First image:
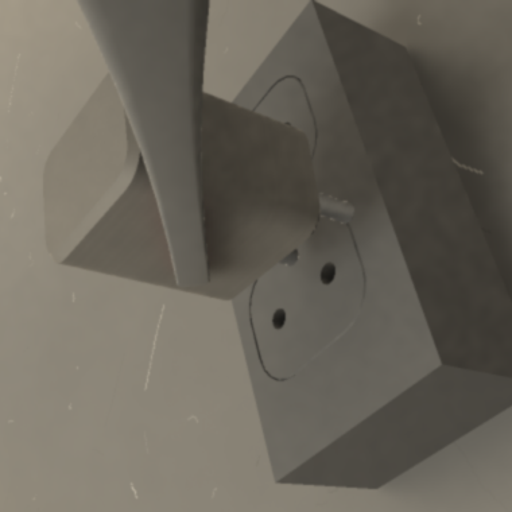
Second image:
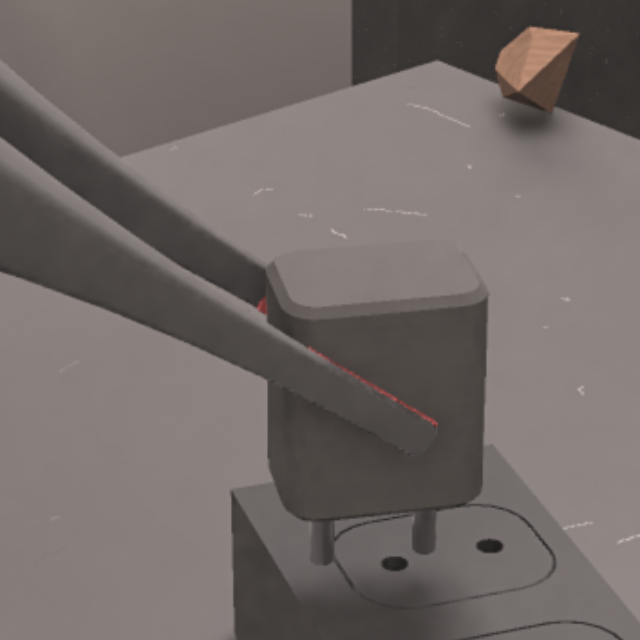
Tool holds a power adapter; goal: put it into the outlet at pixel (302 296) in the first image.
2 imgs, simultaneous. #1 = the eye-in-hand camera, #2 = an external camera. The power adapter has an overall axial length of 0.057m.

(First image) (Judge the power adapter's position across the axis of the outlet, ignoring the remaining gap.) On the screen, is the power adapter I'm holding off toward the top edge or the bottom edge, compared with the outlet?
top
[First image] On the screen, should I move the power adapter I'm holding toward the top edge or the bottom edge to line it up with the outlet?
bottom
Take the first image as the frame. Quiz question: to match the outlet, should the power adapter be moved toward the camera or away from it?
Away from it
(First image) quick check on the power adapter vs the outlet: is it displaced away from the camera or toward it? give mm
toward the camera, 7.7 mm
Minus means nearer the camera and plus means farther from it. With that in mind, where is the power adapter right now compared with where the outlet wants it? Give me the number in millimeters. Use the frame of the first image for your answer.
-7.7 mm
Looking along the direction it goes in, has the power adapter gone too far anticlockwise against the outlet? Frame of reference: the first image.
No
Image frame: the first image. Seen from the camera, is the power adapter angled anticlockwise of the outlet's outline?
No
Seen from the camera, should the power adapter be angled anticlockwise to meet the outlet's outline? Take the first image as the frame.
Yes
